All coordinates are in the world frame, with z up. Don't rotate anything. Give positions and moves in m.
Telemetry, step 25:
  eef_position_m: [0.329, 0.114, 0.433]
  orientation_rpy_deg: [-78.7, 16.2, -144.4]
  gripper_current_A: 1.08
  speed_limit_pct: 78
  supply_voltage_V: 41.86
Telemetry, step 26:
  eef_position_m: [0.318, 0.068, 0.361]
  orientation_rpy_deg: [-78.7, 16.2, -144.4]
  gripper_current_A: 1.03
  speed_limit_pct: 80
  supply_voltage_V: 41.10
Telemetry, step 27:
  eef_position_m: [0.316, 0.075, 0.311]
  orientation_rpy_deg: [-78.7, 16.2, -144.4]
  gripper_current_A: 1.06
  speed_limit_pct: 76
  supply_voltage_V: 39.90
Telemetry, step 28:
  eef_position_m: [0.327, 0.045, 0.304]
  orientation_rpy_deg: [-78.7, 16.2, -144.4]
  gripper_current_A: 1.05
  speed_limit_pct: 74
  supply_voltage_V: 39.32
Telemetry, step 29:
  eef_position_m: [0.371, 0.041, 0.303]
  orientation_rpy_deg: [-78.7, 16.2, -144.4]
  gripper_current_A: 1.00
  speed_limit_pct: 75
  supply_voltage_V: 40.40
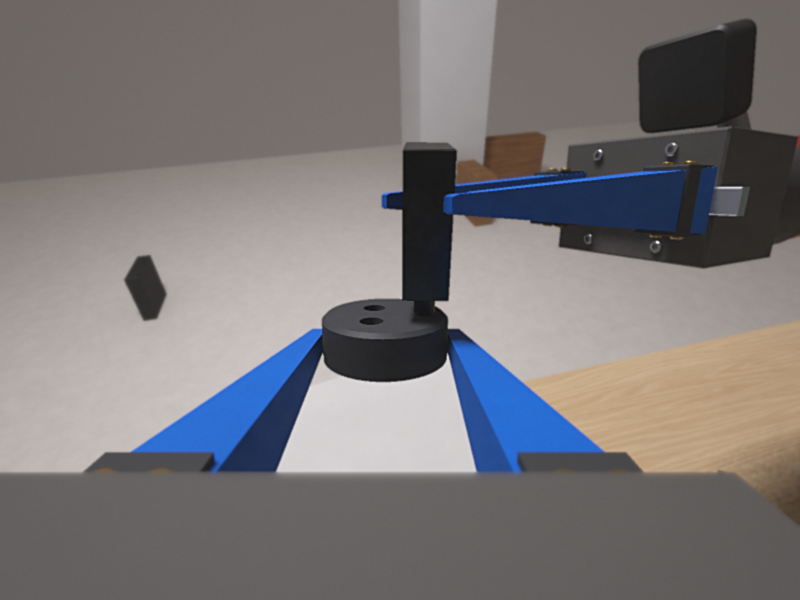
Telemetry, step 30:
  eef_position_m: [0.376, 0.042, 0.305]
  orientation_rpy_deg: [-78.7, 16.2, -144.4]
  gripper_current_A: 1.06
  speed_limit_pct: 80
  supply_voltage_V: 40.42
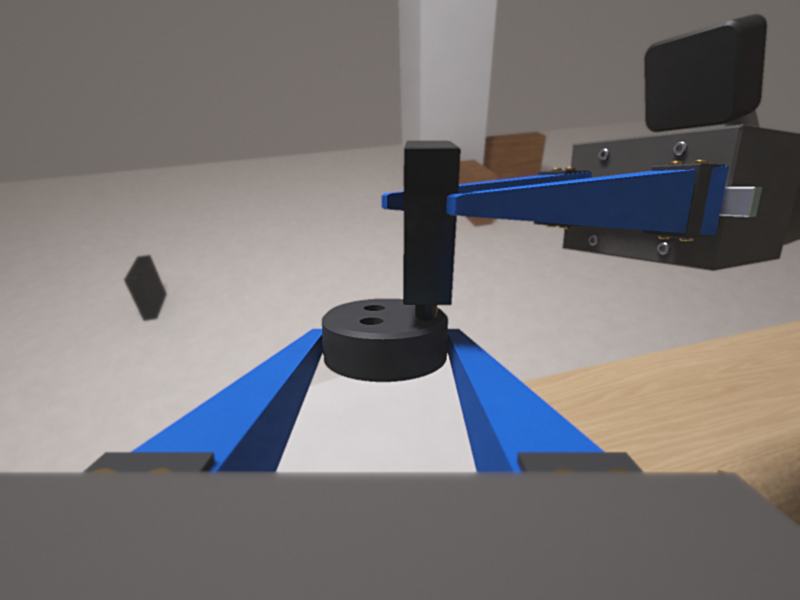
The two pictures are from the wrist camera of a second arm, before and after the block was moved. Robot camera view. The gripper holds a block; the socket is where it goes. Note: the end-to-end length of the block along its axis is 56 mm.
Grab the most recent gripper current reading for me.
1.06 A
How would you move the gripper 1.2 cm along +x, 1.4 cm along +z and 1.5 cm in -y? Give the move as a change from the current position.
[0.012, -0.015, 0.014]
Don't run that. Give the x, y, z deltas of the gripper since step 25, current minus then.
[0.047, -0.072, -0.128]
